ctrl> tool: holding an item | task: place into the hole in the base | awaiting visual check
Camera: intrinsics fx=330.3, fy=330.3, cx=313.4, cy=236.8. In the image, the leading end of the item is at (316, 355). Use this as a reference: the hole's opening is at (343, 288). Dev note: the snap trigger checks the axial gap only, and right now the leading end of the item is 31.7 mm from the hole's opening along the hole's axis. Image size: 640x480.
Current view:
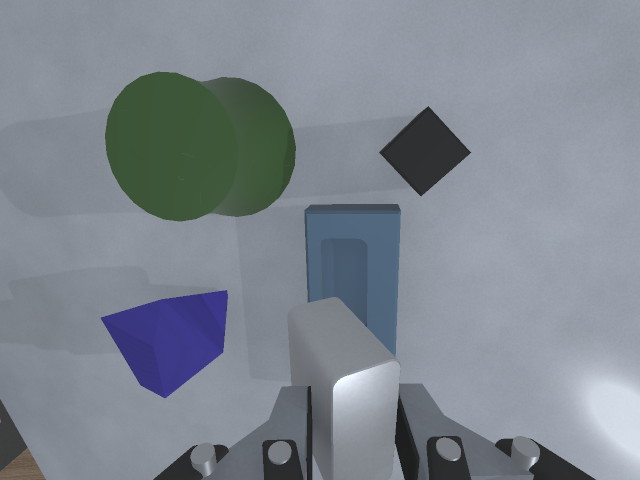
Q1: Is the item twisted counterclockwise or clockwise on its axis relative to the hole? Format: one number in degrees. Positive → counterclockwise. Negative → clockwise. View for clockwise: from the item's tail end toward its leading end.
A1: 0.2
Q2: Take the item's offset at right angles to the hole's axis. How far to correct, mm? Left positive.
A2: -3.5 mm
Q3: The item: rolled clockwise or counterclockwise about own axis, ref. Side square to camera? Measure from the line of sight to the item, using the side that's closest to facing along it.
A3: clockwise
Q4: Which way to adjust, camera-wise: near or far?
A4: Near.
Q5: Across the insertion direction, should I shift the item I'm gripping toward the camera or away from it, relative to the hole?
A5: I should shift it toward the camera.
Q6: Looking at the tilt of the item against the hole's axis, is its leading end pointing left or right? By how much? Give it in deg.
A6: left, 31.9°
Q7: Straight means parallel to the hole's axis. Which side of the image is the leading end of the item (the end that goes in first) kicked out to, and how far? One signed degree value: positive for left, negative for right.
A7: 31.9°
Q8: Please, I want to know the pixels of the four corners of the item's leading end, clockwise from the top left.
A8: (286, 307), (341, 294), (340, 396), (292, 412)
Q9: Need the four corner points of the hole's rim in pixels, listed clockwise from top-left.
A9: (318, 238), (367, 238), (366, 336), (320, 333)
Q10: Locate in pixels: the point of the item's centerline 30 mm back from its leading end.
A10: (362, 431)
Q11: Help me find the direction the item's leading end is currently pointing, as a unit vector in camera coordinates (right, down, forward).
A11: [-0.37, -0.30, 0.88]
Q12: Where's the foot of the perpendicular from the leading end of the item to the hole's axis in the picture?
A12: (334, 329)
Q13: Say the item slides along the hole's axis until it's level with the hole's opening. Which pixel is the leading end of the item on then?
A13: (328, 310)
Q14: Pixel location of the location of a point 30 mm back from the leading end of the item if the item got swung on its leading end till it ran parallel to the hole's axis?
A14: (295, 430)
